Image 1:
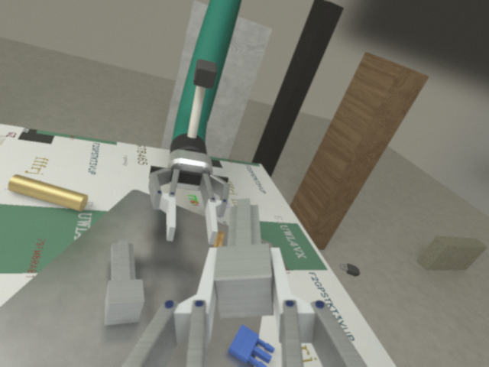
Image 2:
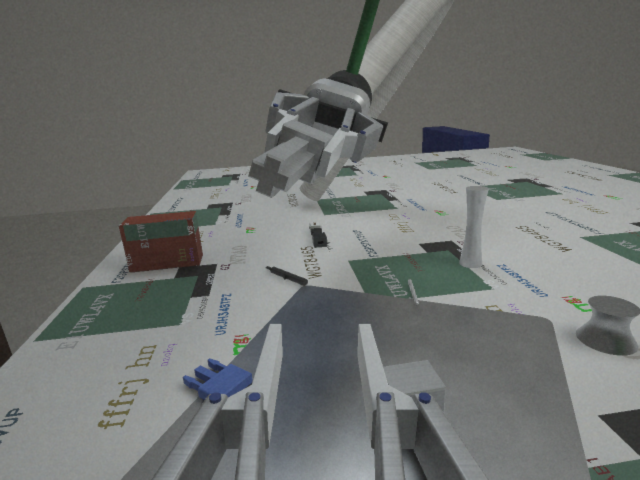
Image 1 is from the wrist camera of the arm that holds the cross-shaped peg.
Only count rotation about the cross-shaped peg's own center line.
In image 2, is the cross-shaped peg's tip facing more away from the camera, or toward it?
toward
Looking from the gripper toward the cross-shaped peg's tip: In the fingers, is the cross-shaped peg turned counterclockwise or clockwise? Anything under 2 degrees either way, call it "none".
counterclockwise
